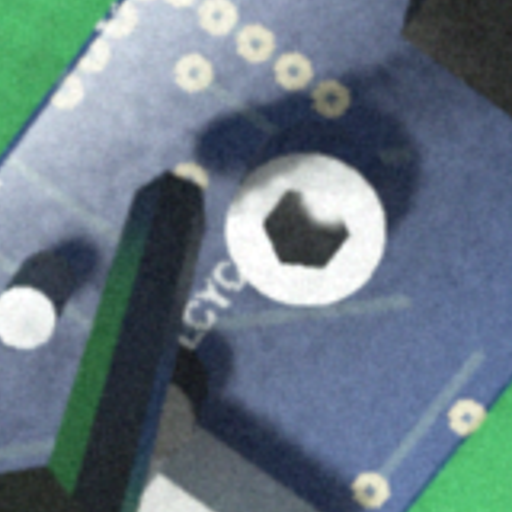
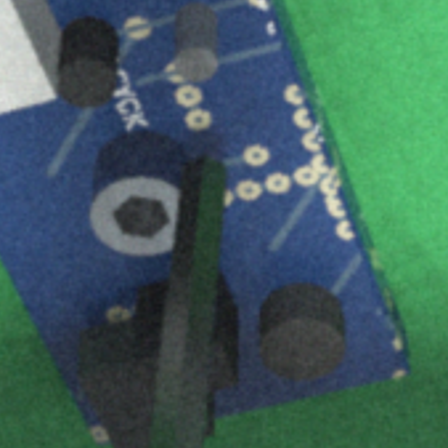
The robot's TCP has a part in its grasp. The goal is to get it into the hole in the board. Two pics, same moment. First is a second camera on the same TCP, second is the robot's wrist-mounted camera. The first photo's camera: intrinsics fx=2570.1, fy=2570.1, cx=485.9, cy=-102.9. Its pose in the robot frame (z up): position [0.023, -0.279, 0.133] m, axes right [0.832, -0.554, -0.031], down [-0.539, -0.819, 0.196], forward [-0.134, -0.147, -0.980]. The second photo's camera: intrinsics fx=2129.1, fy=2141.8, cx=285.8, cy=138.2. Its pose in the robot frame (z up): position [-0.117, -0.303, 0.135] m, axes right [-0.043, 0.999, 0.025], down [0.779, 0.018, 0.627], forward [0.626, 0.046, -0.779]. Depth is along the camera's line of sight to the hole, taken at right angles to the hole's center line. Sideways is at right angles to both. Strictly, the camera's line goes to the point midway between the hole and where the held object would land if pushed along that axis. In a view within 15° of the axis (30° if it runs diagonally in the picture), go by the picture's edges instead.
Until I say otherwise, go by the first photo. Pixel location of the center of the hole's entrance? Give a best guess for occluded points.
(305, 229)

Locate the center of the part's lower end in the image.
(171, 204)

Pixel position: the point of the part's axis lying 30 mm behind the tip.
(94, 482)

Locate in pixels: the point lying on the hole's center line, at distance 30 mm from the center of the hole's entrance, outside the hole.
(227, 484)

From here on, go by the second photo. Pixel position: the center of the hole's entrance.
(141, 217)

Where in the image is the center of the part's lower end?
(205, 172)

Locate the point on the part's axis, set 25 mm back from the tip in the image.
(179, 420)

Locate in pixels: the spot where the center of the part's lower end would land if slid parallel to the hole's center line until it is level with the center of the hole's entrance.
(205, 169)

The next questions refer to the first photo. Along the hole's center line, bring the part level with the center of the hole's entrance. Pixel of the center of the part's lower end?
(172, 203)

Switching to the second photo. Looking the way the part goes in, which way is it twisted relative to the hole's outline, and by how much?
Clockwise, 18°

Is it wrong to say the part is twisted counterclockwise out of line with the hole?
Yes

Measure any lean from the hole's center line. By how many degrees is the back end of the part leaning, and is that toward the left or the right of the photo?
4°, toward the left.

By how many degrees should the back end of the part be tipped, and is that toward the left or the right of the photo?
4°, toward the right.

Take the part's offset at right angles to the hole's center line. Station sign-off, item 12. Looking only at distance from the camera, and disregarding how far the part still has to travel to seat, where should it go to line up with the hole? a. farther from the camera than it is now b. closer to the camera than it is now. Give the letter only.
a

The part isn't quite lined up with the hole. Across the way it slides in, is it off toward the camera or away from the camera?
toward

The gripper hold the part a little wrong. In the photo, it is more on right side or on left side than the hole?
Right side

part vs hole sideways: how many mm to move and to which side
5 mm, left

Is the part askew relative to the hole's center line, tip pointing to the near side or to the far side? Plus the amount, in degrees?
Near side, 1°
